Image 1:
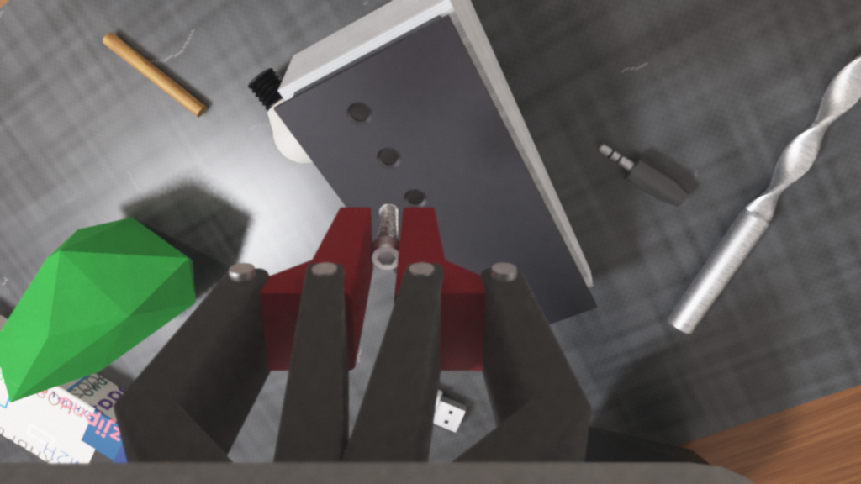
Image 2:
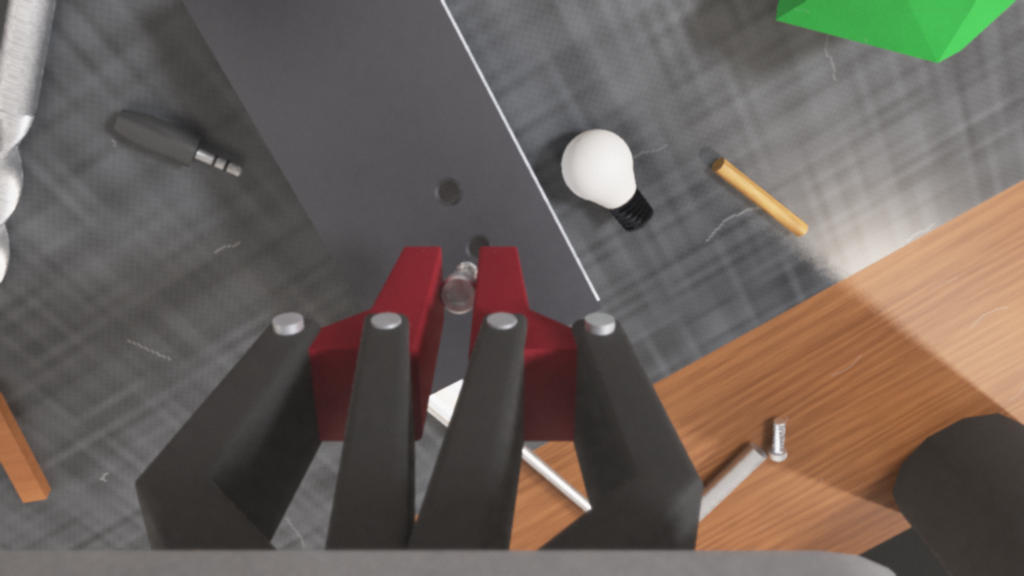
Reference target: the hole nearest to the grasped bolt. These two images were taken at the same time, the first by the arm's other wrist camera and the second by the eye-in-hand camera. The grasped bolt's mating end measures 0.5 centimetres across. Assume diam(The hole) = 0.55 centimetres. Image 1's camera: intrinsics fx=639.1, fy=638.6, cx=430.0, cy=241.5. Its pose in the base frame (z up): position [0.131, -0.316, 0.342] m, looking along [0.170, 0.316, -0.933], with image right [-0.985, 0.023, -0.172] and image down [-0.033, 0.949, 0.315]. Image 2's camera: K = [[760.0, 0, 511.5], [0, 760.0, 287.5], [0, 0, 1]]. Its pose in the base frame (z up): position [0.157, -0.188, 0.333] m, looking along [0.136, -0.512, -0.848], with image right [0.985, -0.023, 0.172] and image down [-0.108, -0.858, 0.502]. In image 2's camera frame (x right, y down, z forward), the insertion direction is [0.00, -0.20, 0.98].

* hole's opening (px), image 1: [388, 158]
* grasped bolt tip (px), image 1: [388, 211]
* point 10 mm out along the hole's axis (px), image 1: [387, 176]
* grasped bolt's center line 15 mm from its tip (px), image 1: [387, 244]
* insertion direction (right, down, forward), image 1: [0.00, -0.61, 0.79]
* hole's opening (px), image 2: [479, 248]
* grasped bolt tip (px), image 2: [466, 272]
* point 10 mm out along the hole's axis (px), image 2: [477, 254]
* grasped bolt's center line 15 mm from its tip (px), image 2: [460, 288]
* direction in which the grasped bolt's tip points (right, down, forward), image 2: [0.02, -0.24, 0.97]
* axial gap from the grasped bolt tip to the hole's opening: 28.9 mm
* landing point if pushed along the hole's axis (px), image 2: [473, 252]
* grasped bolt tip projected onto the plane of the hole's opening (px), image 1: [393, 155]
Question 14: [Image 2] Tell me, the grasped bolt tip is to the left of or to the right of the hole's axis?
left
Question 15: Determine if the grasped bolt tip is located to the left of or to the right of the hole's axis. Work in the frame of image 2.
left
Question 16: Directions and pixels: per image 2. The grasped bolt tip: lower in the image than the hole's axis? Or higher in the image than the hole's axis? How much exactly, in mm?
1.1 mm lower
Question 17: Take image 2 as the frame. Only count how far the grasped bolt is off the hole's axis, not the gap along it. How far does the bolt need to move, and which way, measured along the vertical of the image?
1.1 mm toward the top
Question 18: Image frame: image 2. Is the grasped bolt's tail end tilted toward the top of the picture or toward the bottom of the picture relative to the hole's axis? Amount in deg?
2° down
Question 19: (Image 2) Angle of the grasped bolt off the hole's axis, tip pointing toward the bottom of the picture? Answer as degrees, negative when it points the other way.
-2
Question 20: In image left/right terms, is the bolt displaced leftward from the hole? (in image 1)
No
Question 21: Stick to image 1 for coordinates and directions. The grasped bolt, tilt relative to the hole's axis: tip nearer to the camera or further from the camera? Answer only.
further
